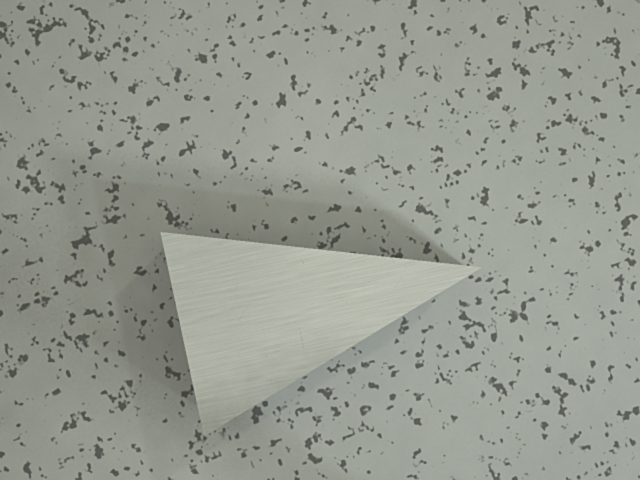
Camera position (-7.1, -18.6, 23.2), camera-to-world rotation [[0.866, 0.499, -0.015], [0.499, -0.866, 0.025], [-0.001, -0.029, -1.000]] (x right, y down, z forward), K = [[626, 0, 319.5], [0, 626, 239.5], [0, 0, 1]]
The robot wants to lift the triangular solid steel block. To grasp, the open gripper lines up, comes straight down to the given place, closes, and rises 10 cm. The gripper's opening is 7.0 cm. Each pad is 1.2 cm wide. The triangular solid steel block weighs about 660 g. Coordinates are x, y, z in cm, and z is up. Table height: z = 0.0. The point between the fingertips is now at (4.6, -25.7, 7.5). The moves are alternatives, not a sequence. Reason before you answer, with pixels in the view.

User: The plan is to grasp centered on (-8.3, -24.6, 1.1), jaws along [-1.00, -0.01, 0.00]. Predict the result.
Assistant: Open fingertips: (117, 338) and (290, 437)
Their height above the table: 1.1 cm
Way in: clear.
The fingers overlap it by 1.3 cm from their tips.
They meet a corner or a slope.
That's too steep for friction to hold.
Answer: It slips out of the fingers as they lift.

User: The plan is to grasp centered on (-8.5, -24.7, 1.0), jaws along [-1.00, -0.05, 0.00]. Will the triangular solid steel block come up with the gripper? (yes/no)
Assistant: Open fingertips: (109, 342) and (286, 432)
Their height above the table: 1.0 cm
Way in: clear.
The fingers overlap it by 1.4 cm from their tips.
They meet a corner or a slope.
That's too steep for friction to hold.
Answer: no

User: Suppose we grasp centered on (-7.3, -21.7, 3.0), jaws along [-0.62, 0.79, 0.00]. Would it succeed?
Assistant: Open fingertips: (251, 227) and (281, 444)
Their height above the table: 3.0 cm
Way in: clear.
Between the pads: nothing. They close 0.6 cm short of it.
Answer: No.

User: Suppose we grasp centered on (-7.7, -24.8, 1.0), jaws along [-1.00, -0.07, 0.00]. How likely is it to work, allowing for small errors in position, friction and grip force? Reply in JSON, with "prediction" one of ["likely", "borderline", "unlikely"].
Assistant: Open fingertips: (129, 357) and (307, 444)
Their height above the table: 1.0 cm
Way in: clear.
The fingers overlap it by 1.4 cm from their tips.
They meet a corner or a slope.
That's too steep for friction to hold.
Answer: {"prediction": "unlikely"}

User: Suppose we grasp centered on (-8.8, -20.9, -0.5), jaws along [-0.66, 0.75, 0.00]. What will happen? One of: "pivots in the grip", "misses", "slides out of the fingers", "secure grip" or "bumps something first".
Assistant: Open fingertips: (234, 195) and (269, 377)
Their height above the table: -0.5 cm
Way in: a finger hits the triangular solid steel block at (246, 402).
Answer: bumps something first
